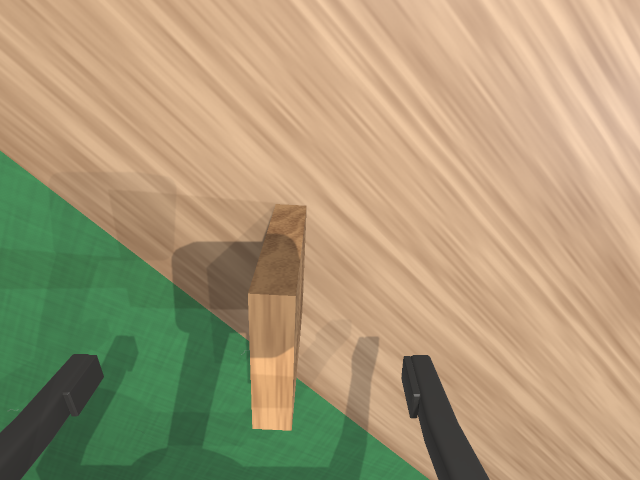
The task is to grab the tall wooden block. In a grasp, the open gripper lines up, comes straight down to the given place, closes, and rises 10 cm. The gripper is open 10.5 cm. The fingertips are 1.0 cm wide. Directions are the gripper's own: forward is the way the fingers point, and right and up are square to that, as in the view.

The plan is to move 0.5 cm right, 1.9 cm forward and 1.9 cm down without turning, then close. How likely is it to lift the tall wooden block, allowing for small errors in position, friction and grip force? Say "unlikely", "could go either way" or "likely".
could go either way
